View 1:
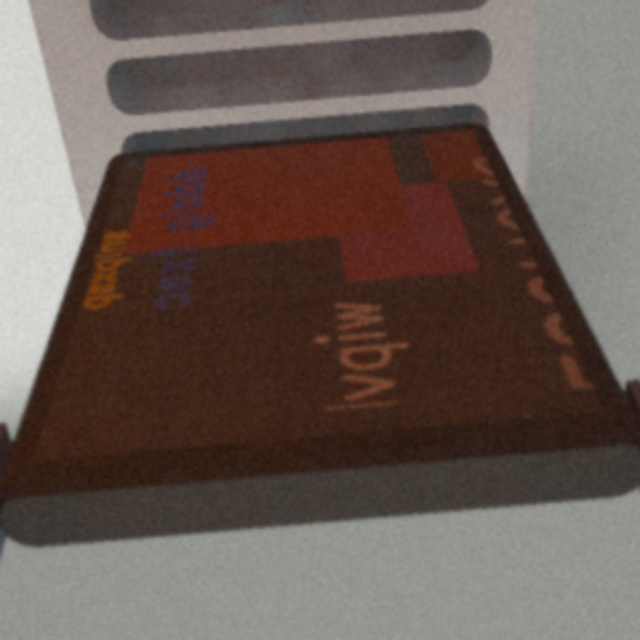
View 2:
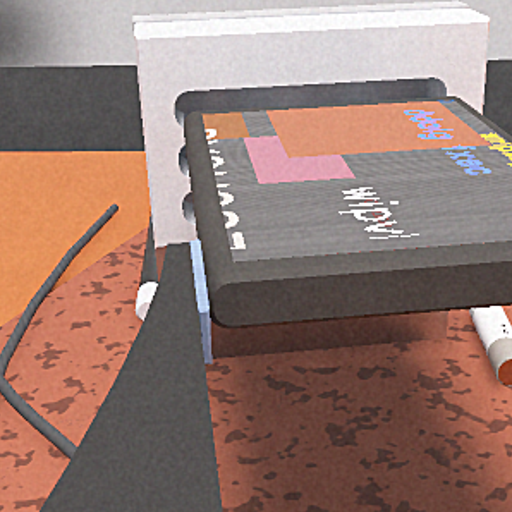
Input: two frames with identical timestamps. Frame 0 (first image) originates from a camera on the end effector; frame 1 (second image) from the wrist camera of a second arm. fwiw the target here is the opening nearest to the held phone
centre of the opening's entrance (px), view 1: [305, 144]
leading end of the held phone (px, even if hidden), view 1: [300, 160]
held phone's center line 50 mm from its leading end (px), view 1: [309, 285]
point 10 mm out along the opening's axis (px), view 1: [307, 163]
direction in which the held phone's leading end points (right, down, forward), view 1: [-0.06, -0.65, 0.76]
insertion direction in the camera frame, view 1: [-0.06, -0.65, 0.76]
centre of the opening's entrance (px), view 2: [312, 103]
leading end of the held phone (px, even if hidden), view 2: [326, 120]
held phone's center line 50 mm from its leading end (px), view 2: [370, 184]
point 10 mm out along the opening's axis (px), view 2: [319, 113]
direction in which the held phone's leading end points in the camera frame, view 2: [-0.13, -0.45, 0.88]
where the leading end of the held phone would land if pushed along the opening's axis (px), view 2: [317, 108]
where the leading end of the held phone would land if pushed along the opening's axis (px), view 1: [298, 137]
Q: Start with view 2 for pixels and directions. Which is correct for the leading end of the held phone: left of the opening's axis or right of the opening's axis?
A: right
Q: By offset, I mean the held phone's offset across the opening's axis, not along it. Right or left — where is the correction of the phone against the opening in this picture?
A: Left
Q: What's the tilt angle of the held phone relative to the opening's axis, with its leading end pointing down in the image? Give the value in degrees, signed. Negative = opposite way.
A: 0
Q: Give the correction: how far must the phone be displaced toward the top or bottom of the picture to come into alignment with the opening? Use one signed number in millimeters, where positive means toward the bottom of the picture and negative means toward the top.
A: -1.4 mm
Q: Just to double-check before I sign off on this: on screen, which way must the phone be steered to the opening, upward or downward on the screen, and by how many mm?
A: Upward, 1.4 mm
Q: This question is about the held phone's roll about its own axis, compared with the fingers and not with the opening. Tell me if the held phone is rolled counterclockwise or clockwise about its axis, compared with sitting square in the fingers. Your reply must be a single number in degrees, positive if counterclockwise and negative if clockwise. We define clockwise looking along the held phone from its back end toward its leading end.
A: 1
